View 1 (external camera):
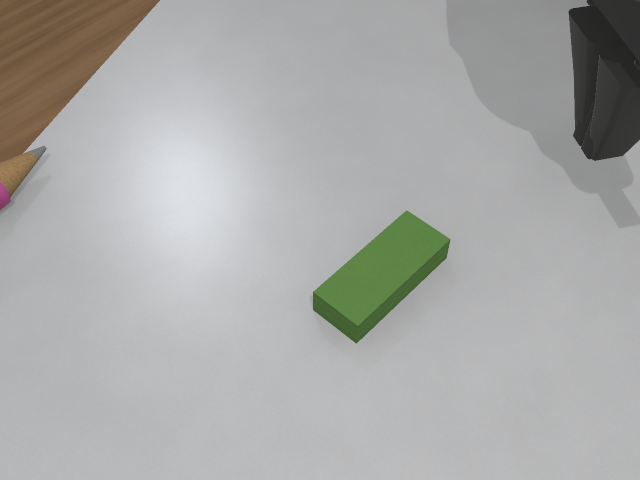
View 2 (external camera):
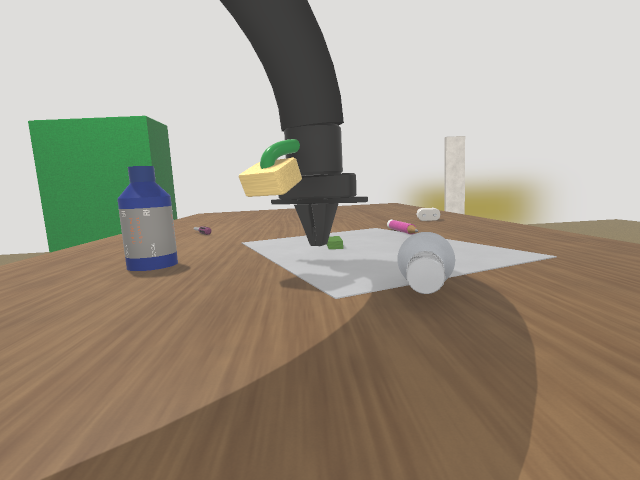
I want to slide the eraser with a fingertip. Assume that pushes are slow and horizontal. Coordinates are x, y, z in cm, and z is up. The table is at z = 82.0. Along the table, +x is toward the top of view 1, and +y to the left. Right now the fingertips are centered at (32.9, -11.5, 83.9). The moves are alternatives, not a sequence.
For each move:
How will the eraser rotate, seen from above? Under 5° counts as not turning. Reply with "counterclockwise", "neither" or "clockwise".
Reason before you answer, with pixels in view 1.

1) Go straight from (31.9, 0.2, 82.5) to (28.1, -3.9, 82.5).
Center of mass: (382, 274)
Path: (287, 185) to (402, 266)
Looking along the push, its line passes 0.8 cm left of the center of mass.
Pushing on the left turns it clockwise.
Answer: clockwise

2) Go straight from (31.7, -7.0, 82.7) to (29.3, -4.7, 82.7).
Center of mass: (382, 274)
Path: (478, 189) to (422, 237)
The line of the push goes through the center of mass.
That leaves almost no lever to turn it.
Answer: neither

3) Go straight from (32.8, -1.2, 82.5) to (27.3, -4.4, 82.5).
Center of mass: (382, 274)
Path: (323, 169) to (417, 284)
Looking along the push, its line passes 0.8 cm left of the center of mass.
Pushing on the left turns it clockwise.
Answer: clockwise
